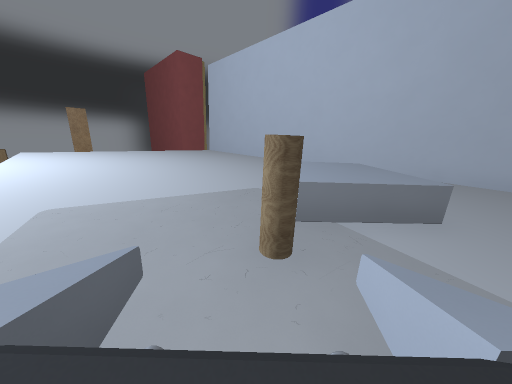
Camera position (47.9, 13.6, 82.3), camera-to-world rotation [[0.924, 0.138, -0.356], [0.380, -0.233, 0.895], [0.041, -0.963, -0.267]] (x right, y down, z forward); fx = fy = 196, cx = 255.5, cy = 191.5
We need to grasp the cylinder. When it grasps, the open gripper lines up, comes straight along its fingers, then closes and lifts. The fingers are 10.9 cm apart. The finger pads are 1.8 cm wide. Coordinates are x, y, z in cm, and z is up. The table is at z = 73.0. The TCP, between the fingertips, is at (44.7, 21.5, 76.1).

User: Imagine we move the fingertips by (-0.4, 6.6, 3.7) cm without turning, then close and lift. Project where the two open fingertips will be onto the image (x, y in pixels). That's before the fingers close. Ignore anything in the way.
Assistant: (210, 168) and (353, 174)

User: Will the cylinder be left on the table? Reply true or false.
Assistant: false

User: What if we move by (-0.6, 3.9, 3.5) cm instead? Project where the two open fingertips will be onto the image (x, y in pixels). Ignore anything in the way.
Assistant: (183, 177) and (353, 184)

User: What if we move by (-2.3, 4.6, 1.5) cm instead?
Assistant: (173, 200) and (322, 206)
